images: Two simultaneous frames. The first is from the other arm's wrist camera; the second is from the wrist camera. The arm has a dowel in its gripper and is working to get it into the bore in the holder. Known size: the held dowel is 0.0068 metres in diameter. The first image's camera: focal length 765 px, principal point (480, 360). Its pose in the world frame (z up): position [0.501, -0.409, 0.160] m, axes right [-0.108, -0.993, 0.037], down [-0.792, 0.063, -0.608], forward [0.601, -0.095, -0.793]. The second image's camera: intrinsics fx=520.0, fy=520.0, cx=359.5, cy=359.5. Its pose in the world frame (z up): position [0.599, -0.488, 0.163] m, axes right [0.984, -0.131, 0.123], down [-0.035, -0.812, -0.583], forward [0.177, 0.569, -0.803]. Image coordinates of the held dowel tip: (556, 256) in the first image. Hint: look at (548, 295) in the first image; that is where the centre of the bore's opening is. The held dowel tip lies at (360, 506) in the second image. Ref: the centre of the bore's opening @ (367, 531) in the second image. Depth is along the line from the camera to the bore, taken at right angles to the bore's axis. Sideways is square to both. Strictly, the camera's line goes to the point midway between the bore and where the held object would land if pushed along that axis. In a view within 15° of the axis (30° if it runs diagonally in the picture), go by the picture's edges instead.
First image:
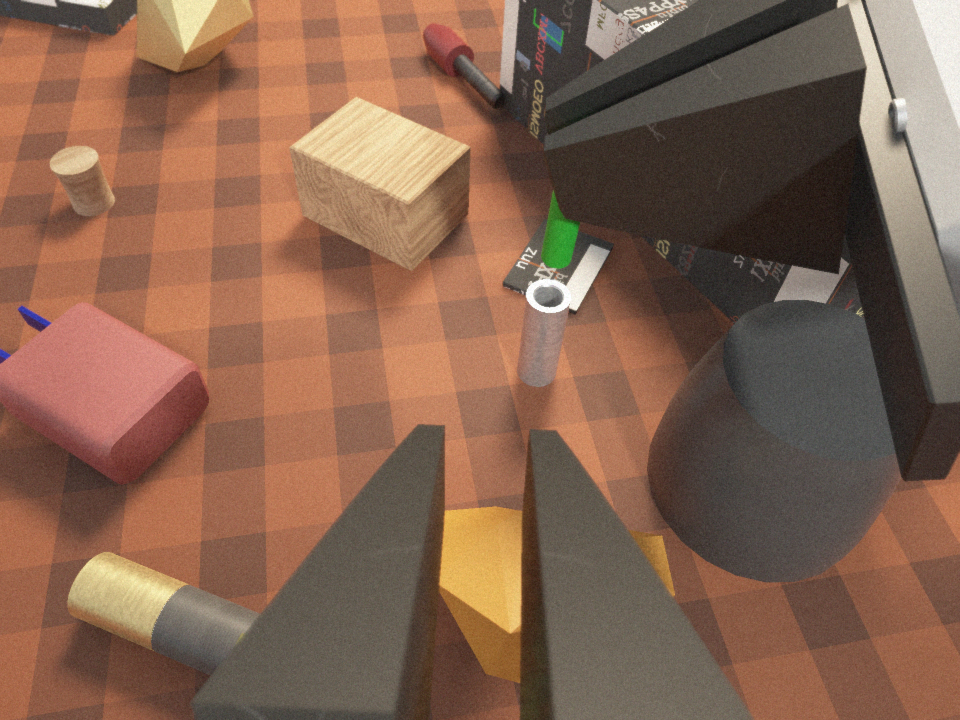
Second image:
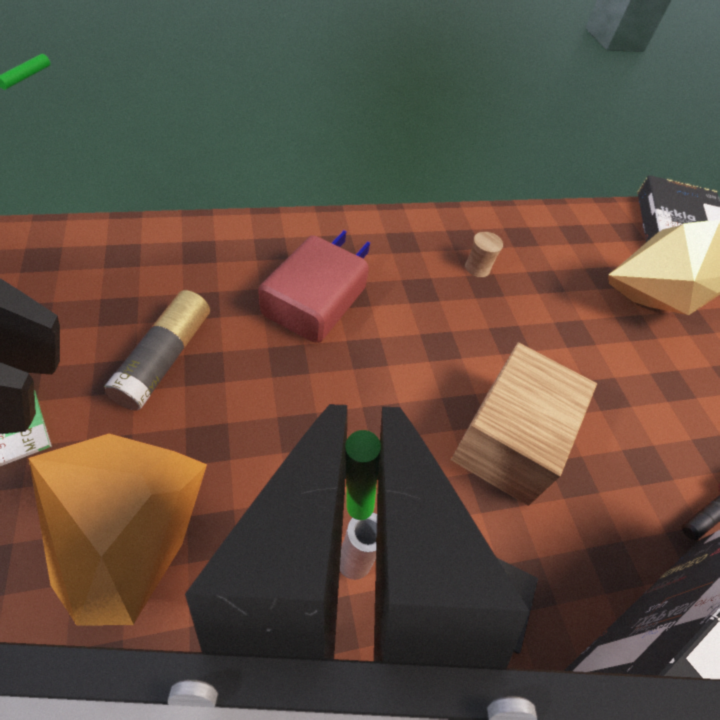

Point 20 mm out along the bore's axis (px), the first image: (558, 235)
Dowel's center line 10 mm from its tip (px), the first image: (562, 226)
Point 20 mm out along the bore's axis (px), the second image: (378, 505)
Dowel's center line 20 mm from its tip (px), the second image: (361, 474)
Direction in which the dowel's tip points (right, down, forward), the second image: [-0.01, 0.58, 0.82]
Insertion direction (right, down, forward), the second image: [-0.12, 0.58, 0.80]
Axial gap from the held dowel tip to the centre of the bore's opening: 17.6 mm
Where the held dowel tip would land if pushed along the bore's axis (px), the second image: (352, 529)
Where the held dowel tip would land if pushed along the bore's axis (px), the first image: (547, 308)

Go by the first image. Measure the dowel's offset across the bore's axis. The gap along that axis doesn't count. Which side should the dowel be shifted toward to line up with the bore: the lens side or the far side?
the far side

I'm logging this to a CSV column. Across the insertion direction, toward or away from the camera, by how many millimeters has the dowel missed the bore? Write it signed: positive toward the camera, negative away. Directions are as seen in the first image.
4.2

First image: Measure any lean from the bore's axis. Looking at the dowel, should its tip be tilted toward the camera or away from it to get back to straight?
toward

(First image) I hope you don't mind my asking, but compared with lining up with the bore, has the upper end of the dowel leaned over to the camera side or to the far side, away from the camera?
Camera side

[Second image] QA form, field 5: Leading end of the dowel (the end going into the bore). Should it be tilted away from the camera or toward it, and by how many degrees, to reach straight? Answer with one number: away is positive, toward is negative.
-3°

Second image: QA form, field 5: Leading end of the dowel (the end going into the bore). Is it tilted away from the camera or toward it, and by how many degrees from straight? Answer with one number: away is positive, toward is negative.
3°
